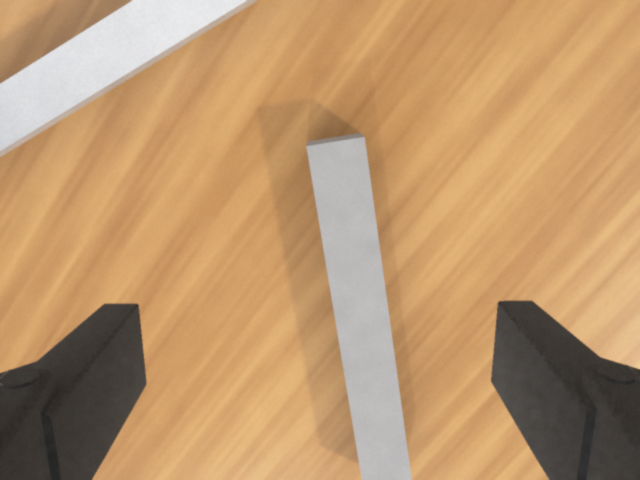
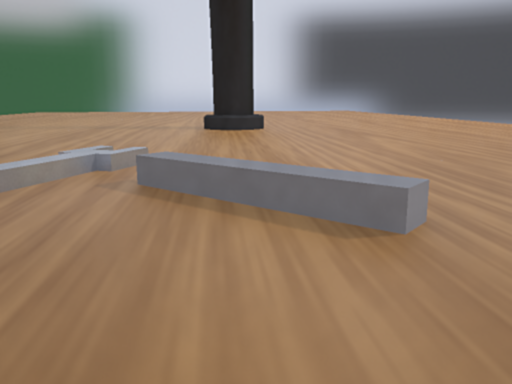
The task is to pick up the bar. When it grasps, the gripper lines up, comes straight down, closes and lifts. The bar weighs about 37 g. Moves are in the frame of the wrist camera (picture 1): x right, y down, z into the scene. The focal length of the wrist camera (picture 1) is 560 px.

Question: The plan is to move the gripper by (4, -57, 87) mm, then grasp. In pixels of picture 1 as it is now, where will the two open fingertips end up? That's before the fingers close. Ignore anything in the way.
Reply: (233, 135) and (429, 134)

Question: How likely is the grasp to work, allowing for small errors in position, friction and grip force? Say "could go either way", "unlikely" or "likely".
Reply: likely

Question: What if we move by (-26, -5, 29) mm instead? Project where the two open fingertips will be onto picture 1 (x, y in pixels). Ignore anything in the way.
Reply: (76, 303) and (354, 301)

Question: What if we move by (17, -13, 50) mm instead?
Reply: (258, 267) and (499, 265)
